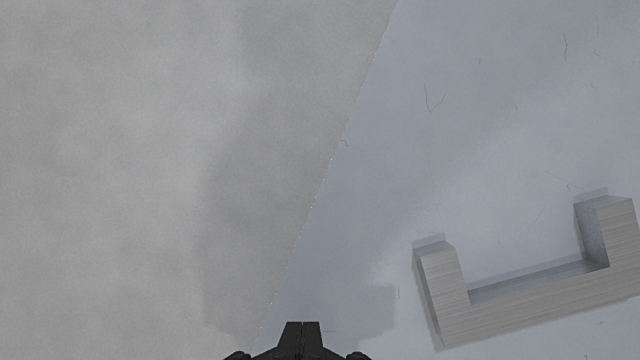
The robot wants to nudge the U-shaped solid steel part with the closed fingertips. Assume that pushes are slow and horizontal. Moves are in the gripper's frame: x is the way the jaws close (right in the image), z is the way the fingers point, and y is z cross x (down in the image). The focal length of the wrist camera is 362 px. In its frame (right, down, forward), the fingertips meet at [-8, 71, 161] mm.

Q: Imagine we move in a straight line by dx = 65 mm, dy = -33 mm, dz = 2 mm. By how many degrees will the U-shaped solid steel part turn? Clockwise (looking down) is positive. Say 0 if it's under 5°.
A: 12
